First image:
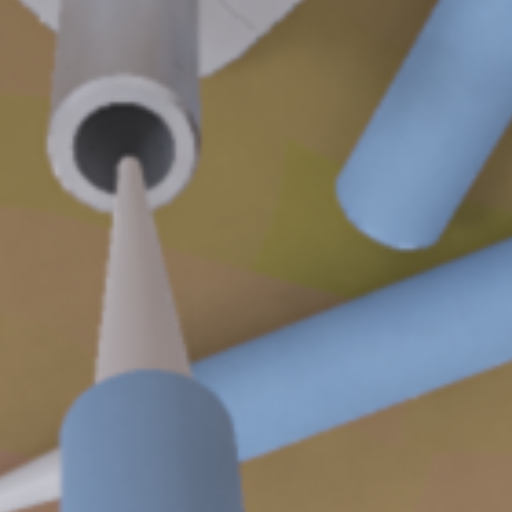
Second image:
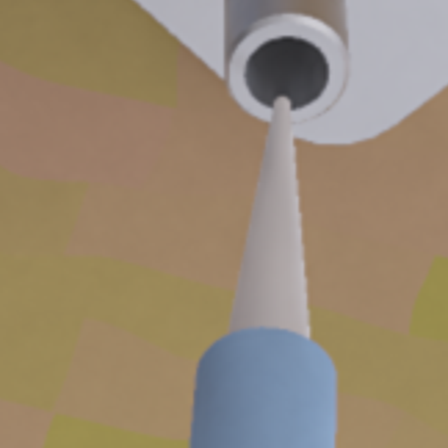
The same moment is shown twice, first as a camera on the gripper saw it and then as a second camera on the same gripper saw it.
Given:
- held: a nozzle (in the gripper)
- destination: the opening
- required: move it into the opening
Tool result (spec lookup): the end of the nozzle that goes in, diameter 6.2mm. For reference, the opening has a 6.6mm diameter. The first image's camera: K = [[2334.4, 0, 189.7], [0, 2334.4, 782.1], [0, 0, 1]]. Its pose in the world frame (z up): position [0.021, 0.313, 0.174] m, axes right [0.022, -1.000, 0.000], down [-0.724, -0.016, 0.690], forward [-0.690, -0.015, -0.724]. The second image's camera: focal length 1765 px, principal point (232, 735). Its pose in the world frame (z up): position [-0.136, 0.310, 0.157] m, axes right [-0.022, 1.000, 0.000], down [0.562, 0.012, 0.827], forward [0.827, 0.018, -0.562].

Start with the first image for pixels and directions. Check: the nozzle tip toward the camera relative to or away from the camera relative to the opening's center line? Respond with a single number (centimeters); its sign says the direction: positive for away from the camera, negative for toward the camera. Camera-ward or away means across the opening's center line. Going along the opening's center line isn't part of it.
-0.05
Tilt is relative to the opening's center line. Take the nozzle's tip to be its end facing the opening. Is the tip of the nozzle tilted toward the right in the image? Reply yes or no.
no
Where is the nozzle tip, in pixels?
(129, 165)
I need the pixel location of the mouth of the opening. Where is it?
(124, 149)
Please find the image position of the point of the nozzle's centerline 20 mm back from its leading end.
(141, 344)
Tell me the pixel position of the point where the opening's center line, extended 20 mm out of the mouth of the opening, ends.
(116, 322)
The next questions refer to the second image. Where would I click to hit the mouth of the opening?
(286, 74)
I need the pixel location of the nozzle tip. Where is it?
(282, 104)
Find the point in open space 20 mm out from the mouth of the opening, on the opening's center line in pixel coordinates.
(291, 249)
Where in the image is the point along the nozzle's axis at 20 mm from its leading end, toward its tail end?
(271, 282)
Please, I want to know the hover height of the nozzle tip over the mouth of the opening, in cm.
0.30
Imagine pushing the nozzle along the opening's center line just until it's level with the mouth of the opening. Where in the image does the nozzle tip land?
(281, 79)
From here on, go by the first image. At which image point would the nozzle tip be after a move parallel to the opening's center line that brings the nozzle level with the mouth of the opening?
(130, 142)
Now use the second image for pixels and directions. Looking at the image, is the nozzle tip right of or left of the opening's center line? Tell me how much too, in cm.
0.04 cm left
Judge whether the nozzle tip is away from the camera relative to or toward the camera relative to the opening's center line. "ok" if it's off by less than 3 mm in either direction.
ok
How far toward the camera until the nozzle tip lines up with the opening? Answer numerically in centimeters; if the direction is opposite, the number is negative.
0.05
